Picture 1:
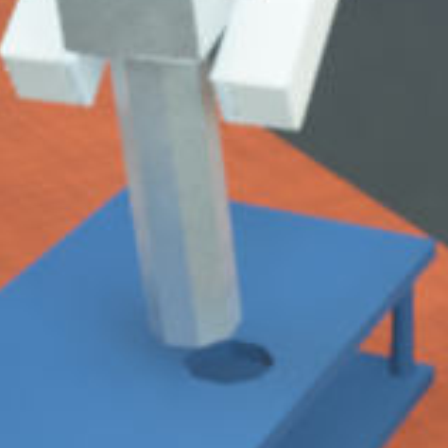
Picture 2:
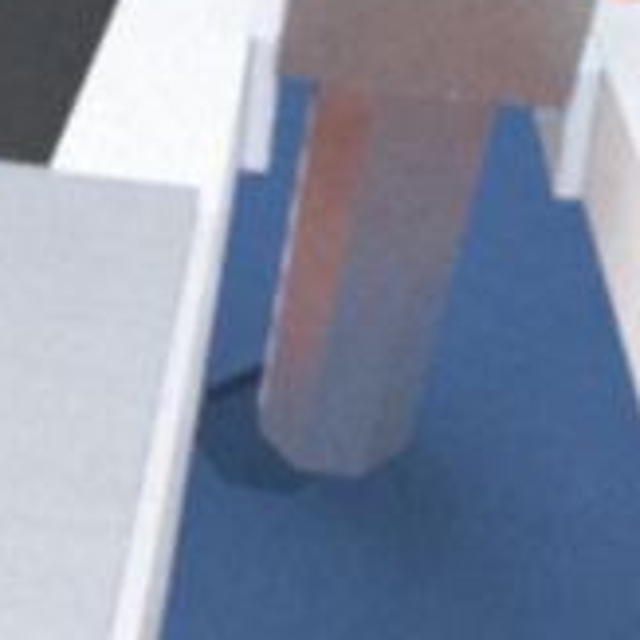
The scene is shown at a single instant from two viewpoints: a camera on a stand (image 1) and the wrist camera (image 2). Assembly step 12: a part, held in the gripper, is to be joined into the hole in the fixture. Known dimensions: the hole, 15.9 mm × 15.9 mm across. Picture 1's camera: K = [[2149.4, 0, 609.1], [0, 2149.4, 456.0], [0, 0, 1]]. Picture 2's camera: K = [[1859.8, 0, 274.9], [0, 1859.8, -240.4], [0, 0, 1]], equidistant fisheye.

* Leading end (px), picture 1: (195,323)
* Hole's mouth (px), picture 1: (229,361)
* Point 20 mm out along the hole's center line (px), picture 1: (224,266)
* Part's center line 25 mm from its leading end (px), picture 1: (179,205)
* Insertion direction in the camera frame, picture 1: [-0.06, 0.85, 0.53]
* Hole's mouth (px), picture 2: (270,429)
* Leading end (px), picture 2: (333,414)
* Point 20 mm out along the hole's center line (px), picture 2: (281,330)
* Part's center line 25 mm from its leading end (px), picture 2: (366,265)
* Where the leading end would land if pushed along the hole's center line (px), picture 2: (328,444)
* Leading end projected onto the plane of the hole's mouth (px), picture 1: (197,354)

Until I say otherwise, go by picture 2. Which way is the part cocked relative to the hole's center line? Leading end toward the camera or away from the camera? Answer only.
Toward

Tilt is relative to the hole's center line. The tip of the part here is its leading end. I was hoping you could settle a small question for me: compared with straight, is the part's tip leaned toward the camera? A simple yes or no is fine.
Yes

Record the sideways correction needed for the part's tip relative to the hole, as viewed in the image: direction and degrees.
Right, 2.2°

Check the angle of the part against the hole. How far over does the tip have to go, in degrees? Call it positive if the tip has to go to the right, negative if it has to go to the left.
+2.2°

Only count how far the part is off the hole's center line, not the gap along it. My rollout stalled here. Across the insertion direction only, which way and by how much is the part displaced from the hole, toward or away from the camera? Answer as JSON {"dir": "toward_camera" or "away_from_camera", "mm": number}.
{"dir": "toward_camera", "mm": 1.0}

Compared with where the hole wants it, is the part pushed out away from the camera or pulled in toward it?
Pulled in
